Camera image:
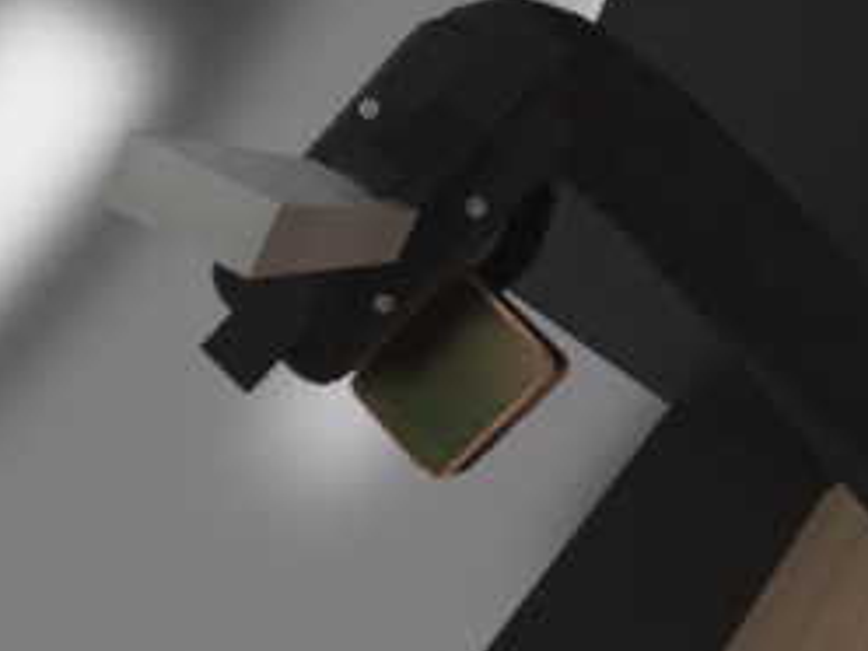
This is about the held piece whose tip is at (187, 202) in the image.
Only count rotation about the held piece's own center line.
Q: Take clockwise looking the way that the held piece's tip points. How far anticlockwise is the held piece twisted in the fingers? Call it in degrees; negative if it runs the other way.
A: -18

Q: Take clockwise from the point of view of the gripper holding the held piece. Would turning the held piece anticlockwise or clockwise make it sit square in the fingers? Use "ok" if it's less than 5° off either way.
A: anticlockwise

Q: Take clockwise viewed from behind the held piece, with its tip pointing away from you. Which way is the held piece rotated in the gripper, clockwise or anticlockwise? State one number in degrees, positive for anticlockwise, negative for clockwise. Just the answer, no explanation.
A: -18
